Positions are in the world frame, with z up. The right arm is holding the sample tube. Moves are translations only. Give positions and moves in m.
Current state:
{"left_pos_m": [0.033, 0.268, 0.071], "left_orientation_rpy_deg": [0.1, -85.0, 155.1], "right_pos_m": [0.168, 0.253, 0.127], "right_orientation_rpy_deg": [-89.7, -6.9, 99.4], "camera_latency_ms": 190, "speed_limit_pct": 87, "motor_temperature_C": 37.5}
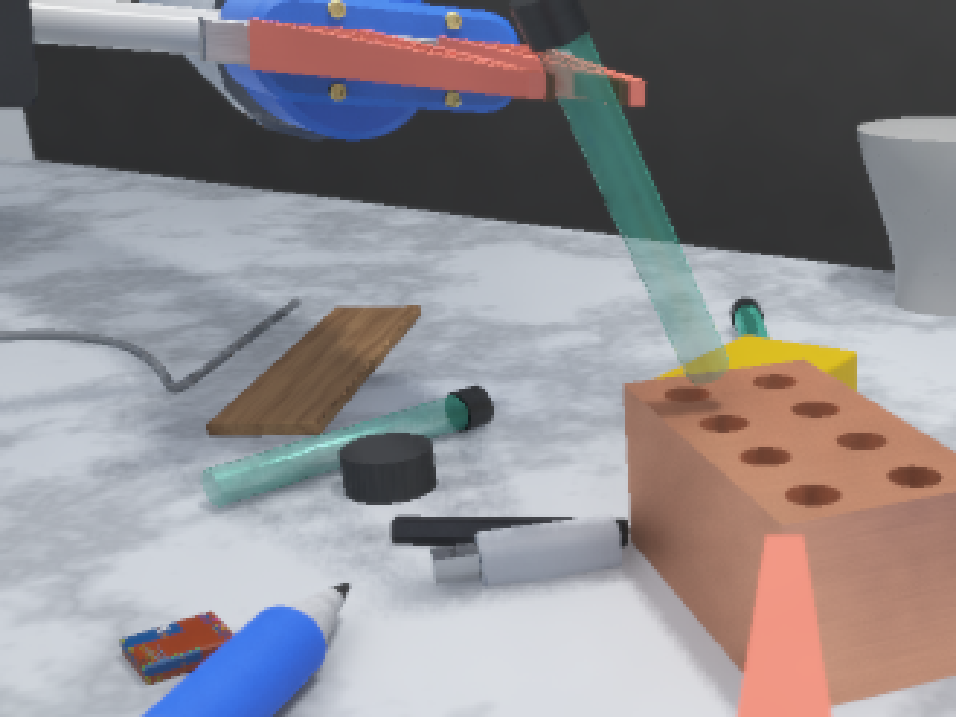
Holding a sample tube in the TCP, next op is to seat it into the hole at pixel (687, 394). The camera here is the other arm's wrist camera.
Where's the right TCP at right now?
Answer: [0.168, 0.253, 0.127]
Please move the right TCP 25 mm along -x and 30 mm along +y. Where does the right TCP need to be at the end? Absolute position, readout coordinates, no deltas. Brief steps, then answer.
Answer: Now at [0.168, 0.253, 0.127]
Move by [-0.025, 0.030, 0.000]
x: 0.168 - 0.025 = 0.143
y: 0.253 + 0.030 = 0.283
z: 0.127 + 0.000 = 0.127
Answer: [0.143, 0.283, 0.127]
